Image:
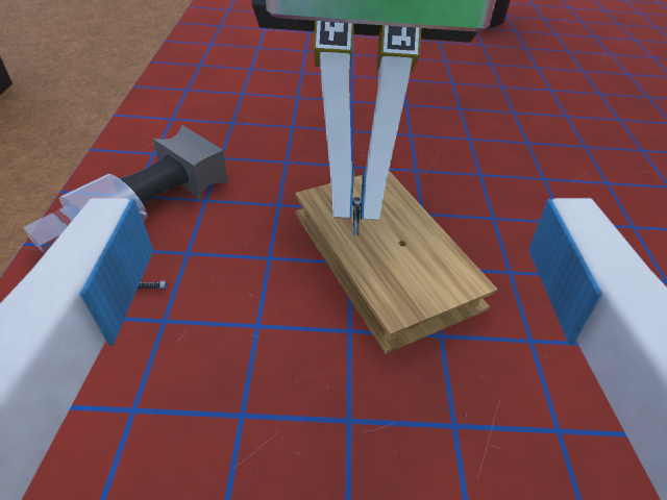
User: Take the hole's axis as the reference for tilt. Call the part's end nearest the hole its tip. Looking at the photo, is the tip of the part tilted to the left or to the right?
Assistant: To the right.
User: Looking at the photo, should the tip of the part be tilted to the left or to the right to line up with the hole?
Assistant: To the left.
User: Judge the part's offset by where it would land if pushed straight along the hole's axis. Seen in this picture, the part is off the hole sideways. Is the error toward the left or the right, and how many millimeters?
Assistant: Toward the left, 23.3 mm
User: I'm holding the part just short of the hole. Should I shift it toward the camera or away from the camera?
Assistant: I should shift it away from the camera.
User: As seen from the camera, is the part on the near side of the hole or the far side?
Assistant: near
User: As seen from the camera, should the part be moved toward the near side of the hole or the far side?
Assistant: far
